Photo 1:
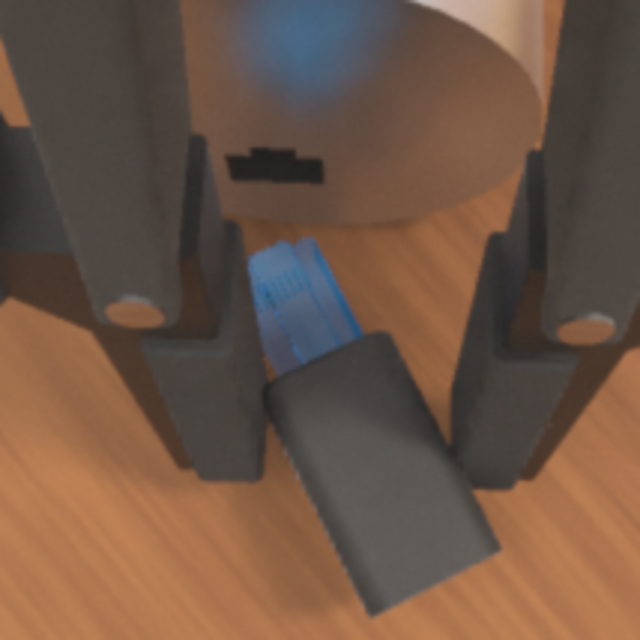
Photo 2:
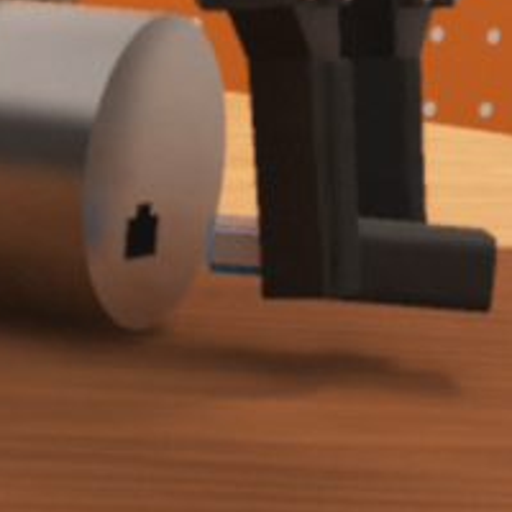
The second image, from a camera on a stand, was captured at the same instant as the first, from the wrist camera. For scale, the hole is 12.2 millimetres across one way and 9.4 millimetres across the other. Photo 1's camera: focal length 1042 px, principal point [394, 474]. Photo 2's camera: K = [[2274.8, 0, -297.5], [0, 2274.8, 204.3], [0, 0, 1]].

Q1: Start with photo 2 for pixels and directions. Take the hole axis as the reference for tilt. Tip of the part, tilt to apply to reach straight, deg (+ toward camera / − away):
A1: -28.3°
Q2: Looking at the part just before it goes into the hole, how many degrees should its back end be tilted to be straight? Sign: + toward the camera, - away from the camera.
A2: +28.3°
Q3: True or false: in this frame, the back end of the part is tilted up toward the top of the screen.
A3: True
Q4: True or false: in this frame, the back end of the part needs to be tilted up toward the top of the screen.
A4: False
